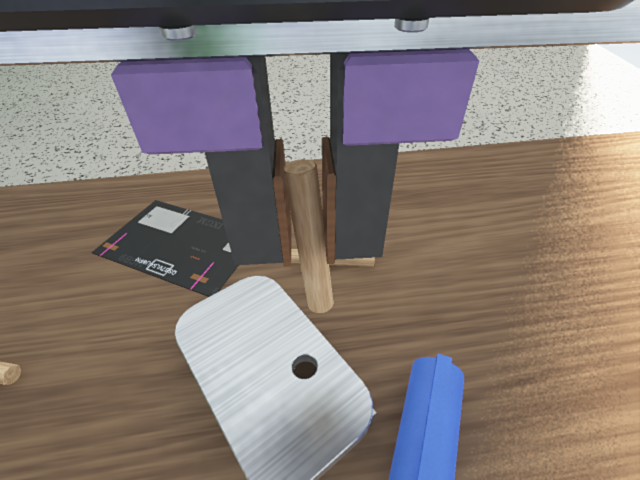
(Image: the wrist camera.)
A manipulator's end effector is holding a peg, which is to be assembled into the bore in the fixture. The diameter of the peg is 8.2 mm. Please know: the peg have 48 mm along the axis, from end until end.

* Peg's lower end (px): (320, 303)
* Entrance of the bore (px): (304, 366)
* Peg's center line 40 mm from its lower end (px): (304, 196)
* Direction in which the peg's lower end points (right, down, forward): [0.10, 0.79, 0.61]
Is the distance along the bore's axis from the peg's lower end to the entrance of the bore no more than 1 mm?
No
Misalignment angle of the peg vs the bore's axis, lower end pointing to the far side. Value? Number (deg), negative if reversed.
-5.9
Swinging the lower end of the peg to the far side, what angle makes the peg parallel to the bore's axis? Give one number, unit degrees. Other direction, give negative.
5.9
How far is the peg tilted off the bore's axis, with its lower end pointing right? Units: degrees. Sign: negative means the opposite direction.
4.7
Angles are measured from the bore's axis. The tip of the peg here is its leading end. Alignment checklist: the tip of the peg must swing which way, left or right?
left
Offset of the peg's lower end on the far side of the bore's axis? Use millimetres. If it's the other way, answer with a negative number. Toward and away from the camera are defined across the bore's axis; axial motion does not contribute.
0.5
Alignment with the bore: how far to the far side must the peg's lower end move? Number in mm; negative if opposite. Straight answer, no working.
-0.5
